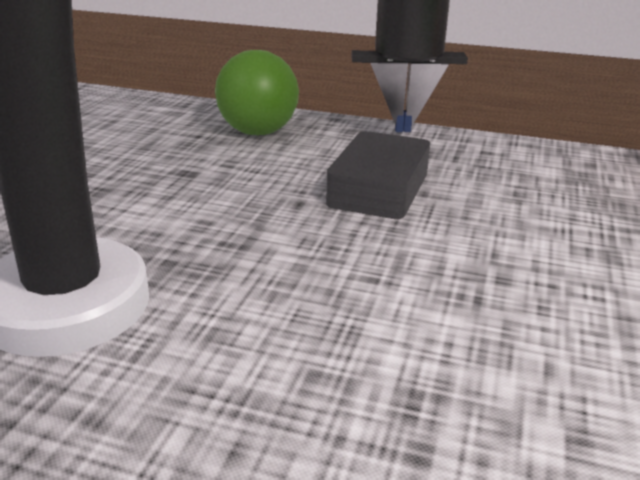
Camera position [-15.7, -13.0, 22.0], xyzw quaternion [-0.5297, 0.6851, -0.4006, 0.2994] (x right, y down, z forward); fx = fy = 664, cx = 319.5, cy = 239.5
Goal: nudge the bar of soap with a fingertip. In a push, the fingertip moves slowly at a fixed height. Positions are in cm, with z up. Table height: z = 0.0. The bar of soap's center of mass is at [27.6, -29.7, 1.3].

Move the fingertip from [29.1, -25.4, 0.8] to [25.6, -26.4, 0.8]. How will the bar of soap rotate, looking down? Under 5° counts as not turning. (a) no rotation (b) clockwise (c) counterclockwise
c

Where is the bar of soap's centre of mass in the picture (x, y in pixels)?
[380, 172]
